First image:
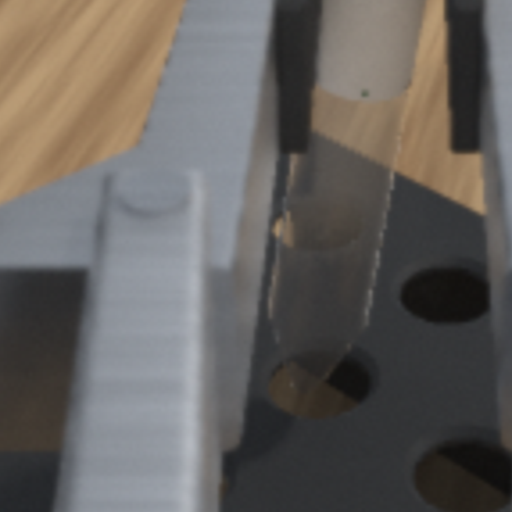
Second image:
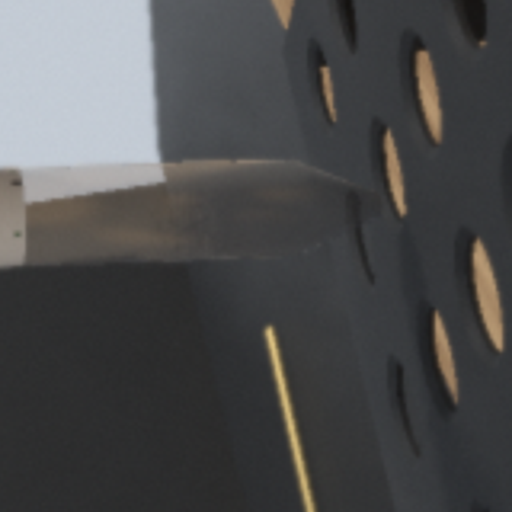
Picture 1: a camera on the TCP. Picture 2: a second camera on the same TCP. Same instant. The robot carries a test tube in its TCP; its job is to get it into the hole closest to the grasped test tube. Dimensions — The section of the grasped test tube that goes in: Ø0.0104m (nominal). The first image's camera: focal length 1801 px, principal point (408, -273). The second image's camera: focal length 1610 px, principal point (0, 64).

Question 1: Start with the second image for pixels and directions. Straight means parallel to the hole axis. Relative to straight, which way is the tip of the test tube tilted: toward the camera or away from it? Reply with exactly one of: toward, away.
away

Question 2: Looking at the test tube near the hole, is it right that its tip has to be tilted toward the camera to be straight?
Yes

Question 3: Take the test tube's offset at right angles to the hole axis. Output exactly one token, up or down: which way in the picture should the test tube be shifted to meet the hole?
up

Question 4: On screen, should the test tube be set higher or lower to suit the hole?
higher

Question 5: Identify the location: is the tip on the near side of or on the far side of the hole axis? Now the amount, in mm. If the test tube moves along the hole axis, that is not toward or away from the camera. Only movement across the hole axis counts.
Near side, 3 mm

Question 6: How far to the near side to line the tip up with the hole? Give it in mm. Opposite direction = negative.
-3

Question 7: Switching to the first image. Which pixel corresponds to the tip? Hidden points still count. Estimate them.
(305, 385)

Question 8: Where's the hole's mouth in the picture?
(319, 377)

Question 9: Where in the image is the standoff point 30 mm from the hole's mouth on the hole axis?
(314, 134)

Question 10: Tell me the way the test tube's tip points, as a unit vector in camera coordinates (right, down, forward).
[-0.16, 0.92, 0.36]

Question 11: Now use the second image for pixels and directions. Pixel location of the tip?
(377, 204)

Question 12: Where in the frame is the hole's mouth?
(386, 175)

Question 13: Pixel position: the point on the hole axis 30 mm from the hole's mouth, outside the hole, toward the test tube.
(117, 216)

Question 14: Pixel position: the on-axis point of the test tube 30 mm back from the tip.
(103, 213)

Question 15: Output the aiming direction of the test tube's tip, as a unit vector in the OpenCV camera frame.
[0.99, -0.02, 0.11]

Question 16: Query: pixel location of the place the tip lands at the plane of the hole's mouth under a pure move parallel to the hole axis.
(397, 201)

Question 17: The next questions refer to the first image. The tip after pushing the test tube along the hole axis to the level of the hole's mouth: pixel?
(305, 402)
